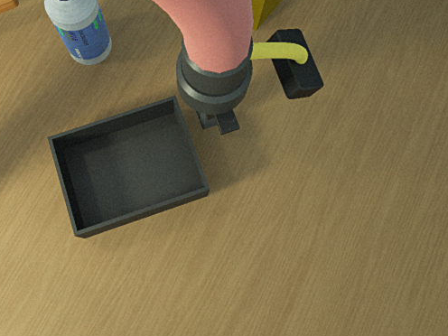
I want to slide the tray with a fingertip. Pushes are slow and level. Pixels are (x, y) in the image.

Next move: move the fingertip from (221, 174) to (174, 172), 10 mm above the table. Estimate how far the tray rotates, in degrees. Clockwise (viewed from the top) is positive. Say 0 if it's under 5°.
0
